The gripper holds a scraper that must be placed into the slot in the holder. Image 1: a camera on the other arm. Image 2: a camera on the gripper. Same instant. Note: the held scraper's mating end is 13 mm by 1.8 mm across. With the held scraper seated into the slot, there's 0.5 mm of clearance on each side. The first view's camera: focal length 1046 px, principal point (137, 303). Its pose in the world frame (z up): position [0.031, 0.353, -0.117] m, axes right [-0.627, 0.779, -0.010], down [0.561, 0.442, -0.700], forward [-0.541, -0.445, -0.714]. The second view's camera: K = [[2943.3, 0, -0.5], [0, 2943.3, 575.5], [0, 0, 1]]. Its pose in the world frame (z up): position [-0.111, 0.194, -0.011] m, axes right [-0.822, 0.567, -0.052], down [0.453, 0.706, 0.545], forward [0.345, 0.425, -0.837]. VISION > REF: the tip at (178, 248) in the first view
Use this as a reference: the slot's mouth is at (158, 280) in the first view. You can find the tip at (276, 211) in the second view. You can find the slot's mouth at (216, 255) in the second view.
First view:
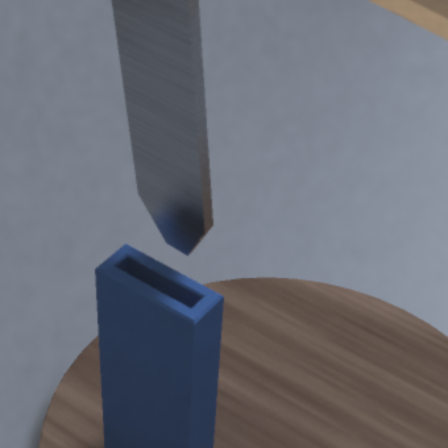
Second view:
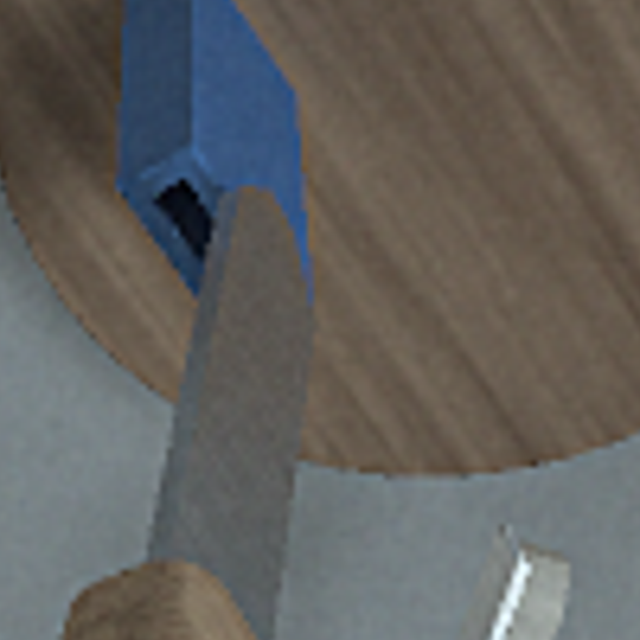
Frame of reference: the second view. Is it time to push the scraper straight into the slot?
Not yet. Swing the scraper's back end 6.1 deg right, pivoting on its tip. Turn it 5.0 deg counterclockwise, as seen from its back end. Move the scraper 0.0050 m left and 0.0041 m farther from the camera. Then push it straight in.
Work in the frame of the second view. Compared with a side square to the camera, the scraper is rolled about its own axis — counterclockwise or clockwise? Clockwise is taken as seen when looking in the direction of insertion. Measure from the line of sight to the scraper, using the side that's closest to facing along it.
counterclockwise
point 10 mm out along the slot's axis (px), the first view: (158, 229)
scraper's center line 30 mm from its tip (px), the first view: (162, 84)
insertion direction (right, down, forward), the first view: [0.01, 0.70, 0.71]
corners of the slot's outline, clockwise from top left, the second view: (154, 197), (184, 179), (277, 311), (247, 328)
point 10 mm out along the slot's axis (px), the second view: (217, 313)
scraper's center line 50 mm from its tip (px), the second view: (217, 564)
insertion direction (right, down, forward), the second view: [0.05, -0.54, 0.84]
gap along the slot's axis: 0.0012 m
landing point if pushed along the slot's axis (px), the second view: (276, 205)
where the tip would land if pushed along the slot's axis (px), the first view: (178, 253)
